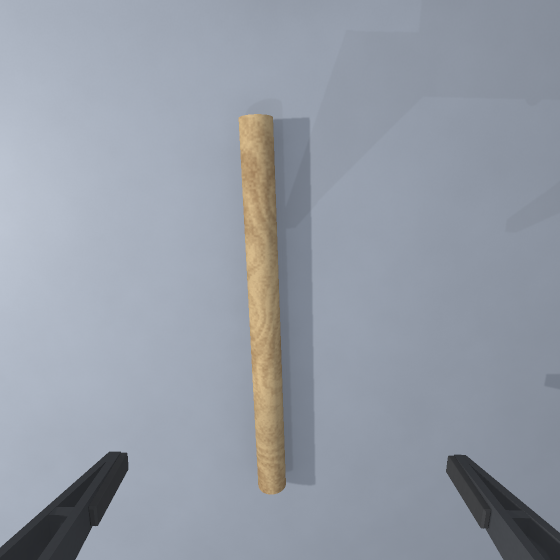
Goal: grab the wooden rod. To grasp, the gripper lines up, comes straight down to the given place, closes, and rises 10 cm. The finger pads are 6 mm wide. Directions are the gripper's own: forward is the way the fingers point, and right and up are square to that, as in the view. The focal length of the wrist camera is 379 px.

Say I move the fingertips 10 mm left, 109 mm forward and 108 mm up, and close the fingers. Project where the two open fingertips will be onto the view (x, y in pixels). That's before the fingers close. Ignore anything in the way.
(175, 132) and (358, 136)

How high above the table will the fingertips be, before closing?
7 mm

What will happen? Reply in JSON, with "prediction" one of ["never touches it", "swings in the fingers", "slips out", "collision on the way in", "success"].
{"prediction": "success"}

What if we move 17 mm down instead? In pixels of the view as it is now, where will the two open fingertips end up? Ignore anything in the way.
(132, 507) and (440, 510)

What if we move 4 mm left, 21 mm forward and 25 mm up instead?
(135, 351) and (415, 354)

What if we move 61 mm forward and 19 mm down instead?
(181, 405) and (384, 407)
